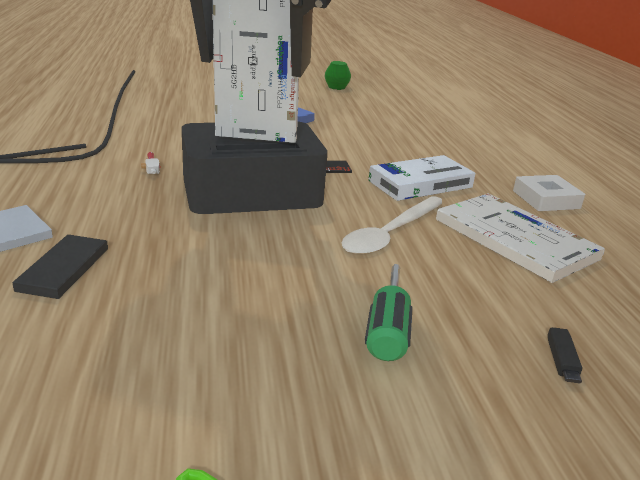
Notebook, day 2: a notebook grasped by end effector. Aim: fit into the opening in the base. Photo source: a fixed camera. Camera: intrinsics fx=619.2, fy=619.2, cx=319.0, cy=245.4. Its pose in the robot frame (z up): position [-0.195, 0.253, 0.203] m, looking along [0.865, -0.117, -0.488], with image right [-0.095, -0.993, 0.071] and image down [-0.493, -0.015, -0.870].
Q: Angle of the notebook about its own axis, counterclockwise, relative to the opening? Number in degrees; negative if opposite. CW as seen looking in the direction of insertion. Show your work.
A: Across its lower end, its midline runs from [216, 134] to [296, 140]
Matched to the opening, that would run from [215, 138] to [295, 136]
So it's rolled about 21° clockwise
Answer: -21

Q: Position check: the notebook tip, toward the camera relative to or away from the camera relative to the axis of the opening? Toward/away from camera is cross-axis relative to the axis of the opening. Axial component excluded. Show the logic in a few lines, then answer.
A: Lower end at [256, 137], opening at [258, 146]
Gap along the axis ≈ 3.2 mm
Pushed straight in, it lands at [256, 141]
Its miss has a component of 4.7 px away from the camera
Scale that way ≈ 0.48 px/mm
Offset = 4.7 / 0.48 = 9.8 mm
Answer: away

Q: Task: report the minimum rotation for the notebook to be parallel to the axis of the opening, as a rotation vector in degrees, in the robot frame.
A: [1, -2, 0]

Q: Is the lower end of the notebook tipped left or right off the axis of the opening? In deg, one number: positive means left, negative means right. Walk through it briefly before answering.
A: Lower end at [256, 137]
50 mm back along its center line: [256, 68]
If it were straight, that would be at [257, 68]
The difference has a component of 0.8 px left
At about 1.45 px/mm, that's 0.8 / 1.45 = 0.6 mm
Its back end leans asin(0.6 / 50) = 1° that way, so its lower end points right
Answer: -1

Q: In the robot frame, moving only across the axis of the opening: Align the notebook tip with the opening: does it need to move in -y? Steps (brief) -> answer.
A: Move right ≈ 1.6 mm, along [-0.02, -1.00, 0.00]
Move away from the camera ≈ -9.9 mm, along [1.00, -0.02, 0.00]
y: 1.6 × -1.0 + -9.9 × -0.02 = -1.4 mm
Answer: yes

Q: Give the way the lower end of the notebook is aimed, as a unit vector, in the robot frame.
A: [-0.04, -0.01, -1.00]

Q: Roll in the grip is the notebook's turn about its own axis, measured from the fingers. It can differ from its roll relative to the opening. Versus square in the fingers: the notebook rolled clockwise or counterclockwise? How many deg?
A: counterclockwise, 10 degrees
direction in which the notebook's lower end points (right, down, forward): [-0.06, 0.89, 0.46]
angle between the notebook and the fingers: 18 degrees
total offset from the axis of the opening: 10.0 mm
